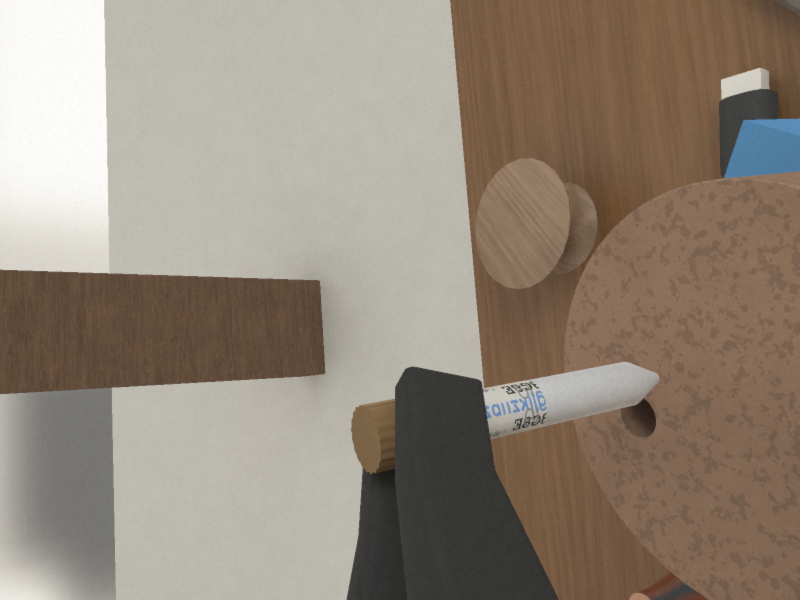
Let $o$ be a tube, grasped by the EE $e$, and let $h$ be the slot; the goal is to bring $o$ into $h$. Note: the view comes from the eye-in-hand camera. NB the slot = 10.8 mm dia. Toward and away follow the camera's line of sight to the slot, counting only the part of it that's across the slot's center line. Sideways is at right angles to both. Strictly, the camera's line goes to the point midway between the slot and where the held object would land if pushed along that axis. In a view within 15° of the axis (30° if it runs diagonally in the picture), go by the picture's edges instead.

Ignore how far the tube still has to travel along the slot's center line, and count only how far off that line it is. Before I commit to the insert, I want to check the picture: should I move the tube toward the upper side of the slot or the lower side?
Move it toward the lower side in the picture.

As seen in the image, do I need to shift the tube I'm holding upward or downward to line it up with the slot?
downward

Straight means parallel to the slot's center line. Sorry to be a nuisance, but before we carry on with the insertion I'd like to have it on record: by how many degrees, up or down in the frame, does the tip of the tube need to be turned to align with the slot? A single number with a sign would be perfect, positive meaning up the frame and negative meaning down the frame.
+4°

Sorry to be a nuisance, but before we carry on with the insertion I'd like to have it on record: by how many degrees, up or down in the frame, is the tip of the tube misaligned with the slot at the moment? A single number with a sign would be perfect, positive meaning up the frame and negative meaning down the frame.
-4°

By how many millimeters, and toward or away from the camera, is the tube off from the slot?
13.5 mm toward the camera.

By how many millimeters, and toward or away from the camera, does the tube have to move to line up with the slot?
13.5 mm away from the camera.
